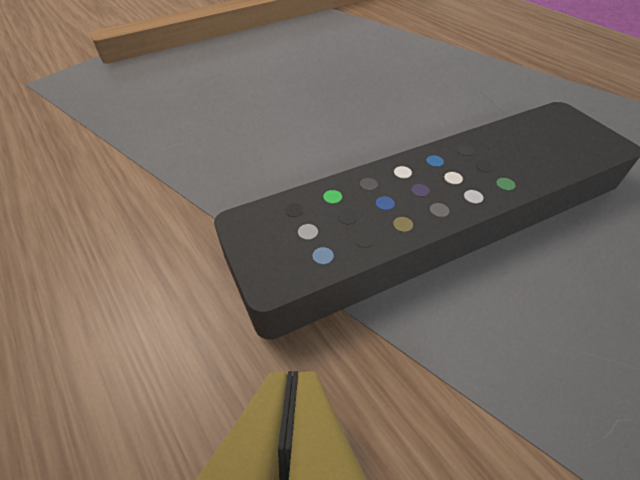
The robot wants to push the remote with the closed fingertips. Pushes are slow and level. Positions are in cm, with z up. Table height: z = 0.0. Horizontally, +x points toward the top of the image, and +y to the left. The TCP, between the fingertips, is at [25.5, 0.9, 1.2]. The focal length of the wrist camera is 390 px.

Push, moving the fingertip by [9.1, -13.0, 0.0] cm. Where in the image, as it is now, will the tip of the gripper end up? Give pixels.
[610, 176]

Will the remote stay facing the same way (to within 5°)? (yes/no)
yes

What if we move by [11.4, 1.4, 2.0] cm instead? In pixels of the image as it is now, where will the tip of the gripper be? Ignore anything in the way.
[269, 107]
